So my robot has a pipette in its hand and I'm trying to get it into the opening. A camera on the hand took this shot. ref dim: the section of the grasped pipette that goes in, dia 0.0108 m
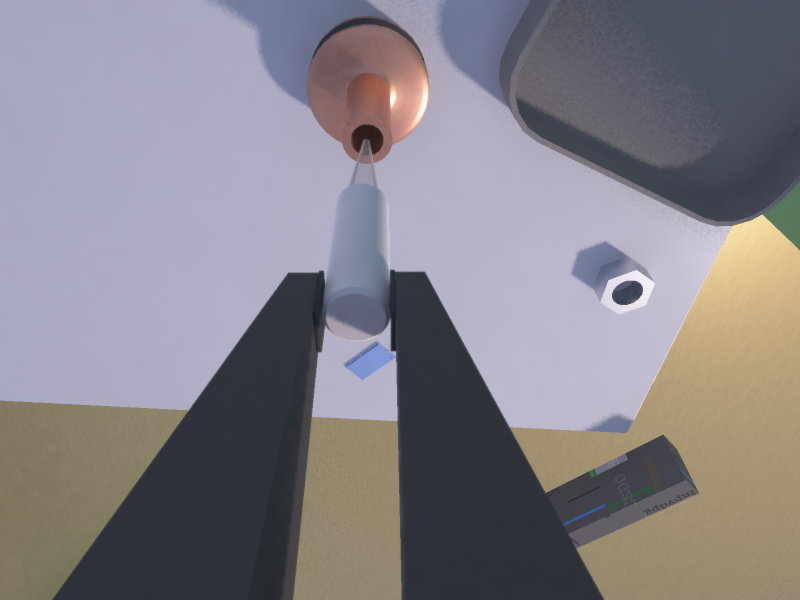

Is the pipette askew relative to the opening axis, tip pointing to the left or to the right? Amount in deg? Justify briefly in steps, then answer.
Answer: Tip at (366, 141)
50 mm back along its center line: (362, 211)
If it were straight, that would be at (364, 213)
The difference has a component of 2.3 px to the left
At about 3.68 px/mm, that's 2.3 / 3.68 = 0.6 mm
Its back end leans asin(0.6 / 50) = 1° that way, so its tip points to the right
Answer: right, 1°
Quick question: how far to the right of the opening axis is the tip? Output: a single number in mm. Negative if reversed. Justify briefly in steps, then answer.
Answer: Tip at (366, 141), opening at (367, 140)
Gap along the axis ≈ 5.3 mm
Pushed straight in, it lands at (366, 135)
Its miss has a component of 0.8 px to the left
Scale that way ≈ 2.89 px/mm
Offset = 0.8 / 2.89 = 0.3 mm
Answer: -0.3
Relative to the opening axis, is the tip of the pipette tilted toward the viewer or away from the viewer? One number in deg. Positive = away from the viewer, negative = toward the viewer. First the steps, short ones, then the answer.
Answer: If it were straight, the pipette would be seen about 22° from end-on
It's seen about 22° from end-on
Its back end leans 22 - 22 = 0°
Answer: 0
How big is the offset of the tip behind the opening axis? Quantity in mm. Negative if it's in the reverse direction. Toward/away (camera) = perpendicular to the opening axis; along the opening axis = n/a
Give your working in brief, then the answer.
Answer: Tip at (366, 141), opening at (367, 140)
Gap along the axis ≈ 5.3 mm
Pushed straight in, it lands at (366, 135)
Its miss has a component of 4.4 px toward the viewer
Scale that way ≈ 2.77 px/mm
Offset = 4.4 / 2.77 = 1.6 mm
Answer: -1.6
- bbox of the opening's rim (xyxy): [350, 124, 383, 155]
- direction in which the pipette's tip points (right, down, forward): [-0.02, -0.59, 0.81]
